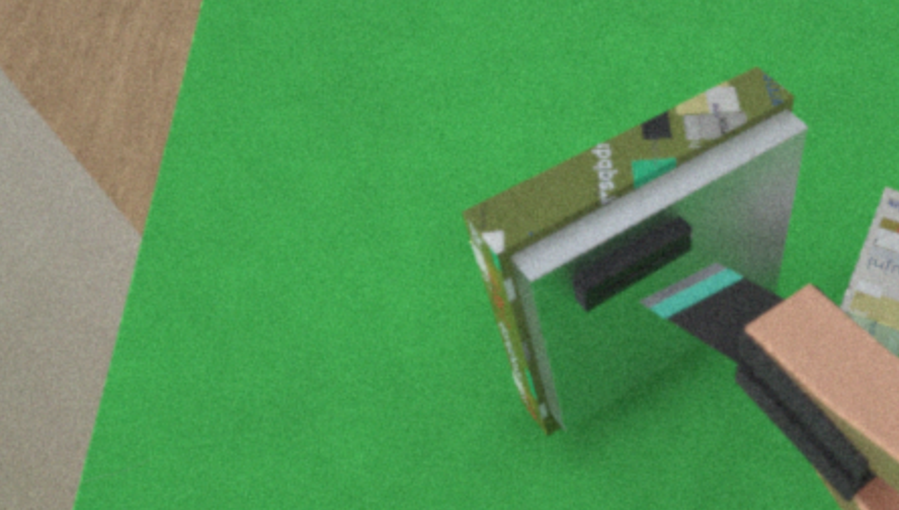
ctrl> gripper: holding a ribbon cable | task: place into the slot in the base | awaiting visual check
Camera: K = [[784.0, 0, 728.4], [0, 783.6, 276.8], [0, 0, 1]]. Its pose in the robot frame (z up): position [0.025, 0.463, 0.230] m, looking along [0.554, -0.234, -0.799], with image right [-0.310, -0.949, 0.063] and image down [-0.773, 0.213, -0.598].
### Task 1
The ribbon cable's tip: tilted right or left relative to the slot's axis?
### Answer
left

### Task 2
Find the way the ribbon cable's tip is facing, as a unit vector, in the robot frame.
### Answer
[0.84, 0.40, -0.37]

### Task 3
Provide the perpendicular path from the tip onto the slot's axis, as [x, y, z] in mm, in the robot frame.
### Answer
[-1.6, 3.9, -2.0]

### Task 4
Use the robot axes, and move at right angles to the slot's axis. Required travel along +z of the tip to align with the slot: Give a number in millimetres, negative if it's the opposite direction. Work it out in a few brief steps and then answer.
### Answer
Move right ≈ -4.6 mm, along [0.34, -0.85, 0.40]
Move farther from the camera ≈ 0.1 mm, along [0.15, -0.38, -0.91]
z: -4.6 × 0.4 + 0.1 × -0.91 = -1.9 mm
=> -1.9

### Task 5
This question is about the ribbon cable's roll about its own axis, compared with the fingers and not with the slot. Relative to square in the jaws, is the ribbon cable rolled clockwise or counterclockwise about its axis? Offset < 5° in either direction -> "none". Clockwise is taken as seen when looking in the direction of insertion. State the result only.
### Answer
clockwise

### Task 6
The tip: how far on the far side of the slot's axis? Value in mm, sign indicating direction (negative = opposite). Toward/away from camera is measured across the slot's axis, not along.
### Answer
-0.1

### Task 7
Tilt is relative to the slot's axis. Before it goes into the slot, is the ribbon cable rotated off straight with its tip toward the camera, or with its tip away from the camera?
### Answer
It's rotated with its tip away from the camera.

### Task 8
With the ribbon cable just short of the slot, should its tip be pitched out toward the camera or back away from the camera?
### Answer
Out toward the camera

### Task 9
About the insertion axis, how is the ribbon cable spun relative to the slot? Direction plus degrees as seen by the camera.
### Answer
CW 9°
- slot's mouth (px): (641, 270)
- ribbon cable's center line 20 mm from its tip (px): (735, 314)
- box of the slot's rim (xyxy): [600, 245, 680, 295]
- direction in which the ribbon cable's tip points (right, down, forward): [-0.66, -0.35, 0.67]
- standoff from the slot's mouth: 9.5 mm
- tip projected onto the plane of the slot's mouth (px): (655, 256)
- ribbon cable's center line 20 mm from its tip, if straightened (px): (733, 338)
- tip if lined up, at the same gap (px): (665, 295)
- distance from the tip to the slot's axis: 4.6 mm
